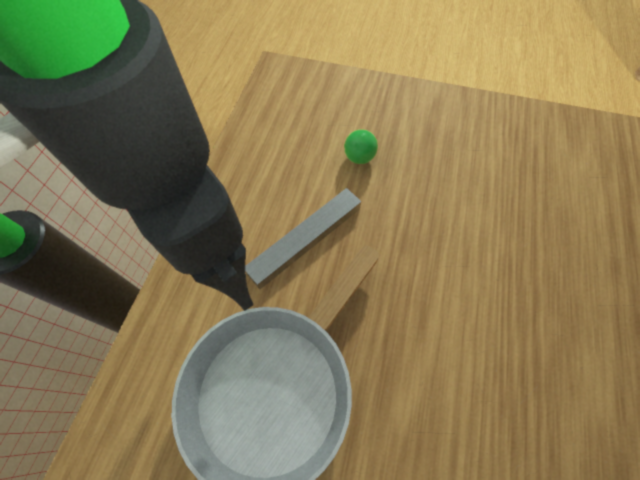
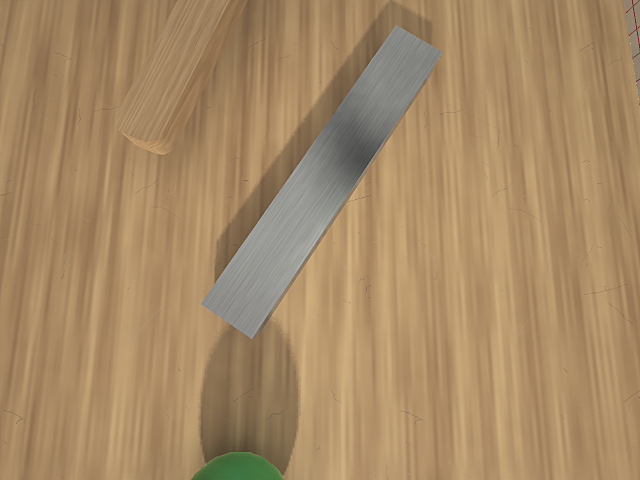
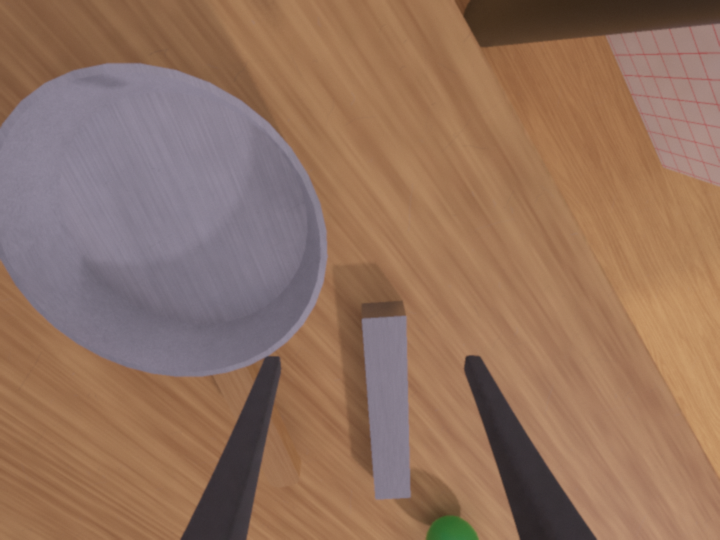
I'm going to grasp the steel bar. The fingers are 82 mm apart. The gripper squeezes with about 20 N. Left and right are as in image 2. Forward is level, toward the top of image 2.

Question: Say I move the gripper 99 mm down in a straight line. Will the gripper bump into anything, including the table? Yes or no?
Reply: Yes
